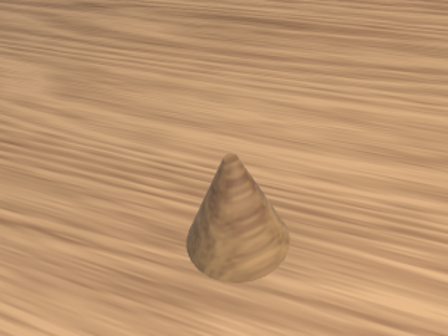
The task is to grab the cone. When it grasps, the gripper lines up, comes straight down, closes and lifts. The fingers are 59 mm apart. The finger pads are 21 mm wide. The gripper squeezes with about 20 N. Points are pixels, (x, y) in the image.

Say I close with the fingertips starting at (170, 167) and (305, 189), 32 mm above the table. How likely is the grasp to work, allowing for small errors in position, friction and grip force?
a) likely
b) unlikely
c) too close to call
a
